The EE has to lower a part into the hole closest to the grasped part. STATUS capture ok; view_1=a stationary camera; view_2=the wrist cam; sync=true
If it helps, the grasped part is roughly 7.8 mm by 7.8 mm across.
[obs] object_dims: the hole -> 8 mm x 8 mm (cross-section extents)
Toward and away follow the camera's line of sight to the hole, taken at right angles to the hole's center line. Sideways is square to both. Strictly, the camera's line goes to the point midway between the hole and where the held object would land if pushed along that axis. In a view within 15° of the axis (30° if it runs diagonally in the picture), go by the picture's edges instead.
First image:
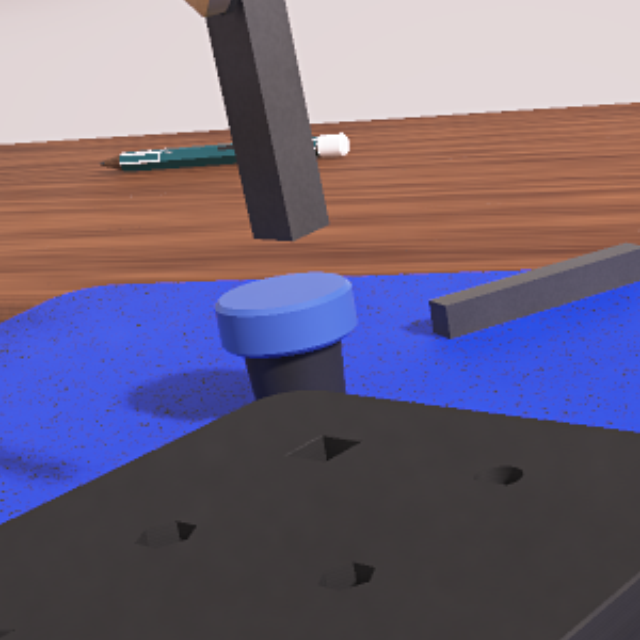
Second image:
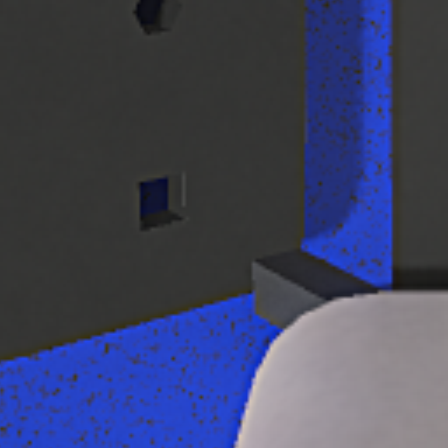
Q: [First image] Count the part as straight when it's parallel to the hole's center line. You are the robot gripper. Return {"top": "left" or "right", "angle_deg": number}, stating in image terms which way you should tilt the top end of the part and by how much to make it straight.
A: {"top": "right", "angle_deg": 2}
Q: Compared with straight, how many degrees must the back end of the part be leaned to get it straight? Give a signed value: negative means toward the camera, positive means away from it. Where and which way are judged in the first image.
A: +3°
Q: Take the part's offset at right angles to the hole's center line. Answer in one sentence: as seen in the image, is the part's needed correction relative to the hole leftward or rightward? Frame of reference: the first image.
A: Its needed correction is leftward.
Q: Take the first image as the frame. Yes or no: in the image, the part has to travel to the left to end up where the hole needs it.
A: Yes
